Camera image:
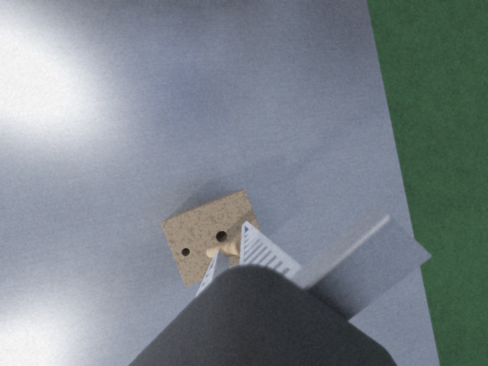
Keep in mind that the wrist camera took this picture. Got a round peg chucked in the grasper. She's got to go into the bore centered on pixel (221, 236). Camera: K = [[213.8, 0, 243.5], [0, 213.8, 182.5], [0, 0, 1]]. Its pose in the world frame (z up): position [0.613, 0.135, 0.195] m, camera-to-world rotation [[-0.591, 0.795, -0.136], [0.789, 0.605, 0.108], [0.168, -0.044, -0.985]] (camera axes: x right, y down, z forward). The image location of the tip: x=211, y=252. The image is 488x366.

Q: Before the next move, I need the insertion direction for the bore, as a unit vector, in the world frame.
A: [0.00, 0.00, -1.00]

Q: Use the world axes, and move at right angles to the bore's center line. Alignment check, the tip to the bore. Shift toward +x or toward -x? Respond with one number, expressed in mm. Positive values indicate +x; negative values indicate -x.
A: -13

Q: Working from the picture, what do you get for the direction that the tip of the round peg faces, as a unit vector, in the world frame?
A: [0.36, -0.01, -0.93]

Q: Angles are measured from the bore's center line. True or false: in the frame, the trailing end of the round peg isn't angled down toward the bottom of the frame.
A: True

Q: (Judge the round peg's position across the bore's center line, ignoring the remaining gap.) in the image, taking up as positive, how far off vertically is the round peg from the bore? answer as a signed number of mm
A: -10 mm

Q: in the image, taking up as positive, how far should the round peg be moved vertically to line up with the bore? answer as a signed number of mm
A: +10 mm

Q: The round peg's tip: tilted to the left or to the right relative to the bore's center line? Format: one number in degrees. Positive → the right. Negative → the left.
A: -13

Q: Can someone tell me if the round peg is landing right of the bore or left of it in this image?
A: It's landing left of it.

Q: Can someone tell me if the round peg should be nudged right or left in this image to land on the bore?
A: It should be nudged right.
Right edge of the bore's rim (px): x=227, y=236
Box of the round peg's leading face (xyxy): [206, 246, 217, 257]
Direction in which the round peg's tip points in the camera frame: [-0.37, 0.32, 0.87]
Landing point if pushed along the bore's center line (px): x=211, y=250
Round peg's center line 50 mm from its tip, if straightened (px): x=213, y=279
